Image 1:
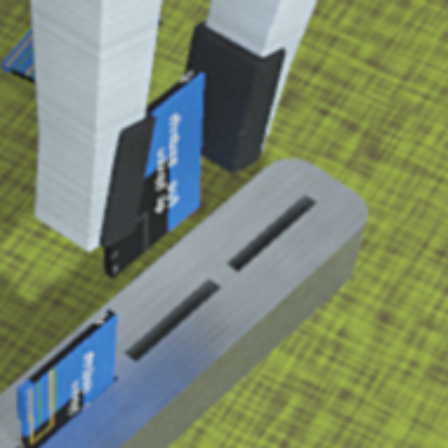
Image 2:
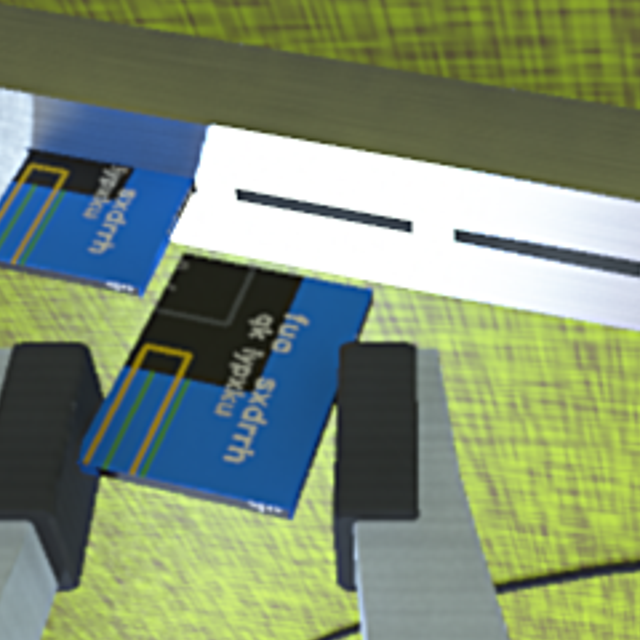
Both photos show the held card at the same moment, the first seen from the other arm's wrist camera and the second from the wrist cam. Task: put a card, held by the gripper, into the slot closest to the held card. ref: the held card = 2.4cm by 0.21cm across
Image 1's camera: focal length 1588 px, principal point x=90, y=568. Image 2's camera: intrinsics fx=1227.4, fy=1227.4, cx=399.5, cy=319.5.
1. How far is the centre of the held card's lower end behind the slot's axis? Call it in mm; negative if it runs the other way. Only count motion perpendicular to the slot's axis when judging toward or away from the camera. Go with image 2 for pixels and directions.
-6.5

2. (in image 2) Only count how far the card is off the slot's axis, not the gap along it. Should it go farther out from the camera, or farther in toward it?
Farther out from the camera, 6.5 mm.

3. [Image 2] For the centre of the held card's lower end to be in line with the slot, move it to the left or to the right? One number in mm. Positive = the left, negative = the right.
-2.1

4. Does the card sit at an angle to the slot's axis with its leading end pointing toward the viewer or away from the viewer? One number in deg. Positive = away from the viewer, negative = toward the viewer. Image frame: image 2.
4

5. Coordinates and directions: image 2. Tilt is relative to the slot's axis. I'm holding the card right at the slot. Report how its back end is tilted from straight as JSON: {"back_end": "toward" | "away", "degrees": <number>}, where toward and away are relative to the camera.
{"back_end": "toward", "degrees": 4}
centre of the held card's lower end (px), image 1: x=152, y=240
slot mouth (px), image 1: x=173, y=319
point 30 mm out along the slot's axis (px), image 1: x=184, y=213
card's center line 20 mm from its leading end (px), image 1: x=152, y=159
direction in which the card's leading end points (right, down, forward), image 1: [0.03, 0.53, 0.85]
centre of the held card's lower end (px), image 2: x=278, y=275
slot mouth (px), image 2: x=322, y=210
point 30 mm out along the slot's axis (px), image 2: x=250, y=390
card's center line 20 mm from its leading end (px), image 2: x=221, y=402
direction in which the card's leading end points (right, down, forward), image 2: [0.25, -0.72, 0.64]
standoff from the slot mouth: 17.5 mm
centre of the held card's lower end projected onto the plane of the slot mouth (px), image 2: x=320, y=174
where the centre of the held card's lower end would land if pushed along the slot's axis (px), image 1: x=147, y=300

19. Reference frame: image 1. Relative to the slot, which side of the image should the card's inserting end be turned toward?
Left

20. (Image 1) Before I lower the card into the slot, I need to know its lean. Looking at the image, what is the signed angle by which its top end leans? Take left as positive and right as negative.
3°

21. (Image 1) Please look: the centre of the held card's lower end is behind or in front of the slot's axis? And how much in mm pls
4.1 mm behind

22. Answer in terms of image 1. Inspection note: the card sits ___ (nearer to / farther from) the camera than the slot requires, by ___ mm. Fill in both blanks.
Farther from, 4.1 mm

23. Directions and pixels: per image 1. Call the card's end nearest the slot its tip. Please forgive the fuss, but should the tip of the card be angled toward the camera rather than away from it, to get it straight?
No

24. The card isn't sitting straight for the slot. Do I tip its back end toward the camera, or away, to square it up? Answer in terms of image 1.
Toward
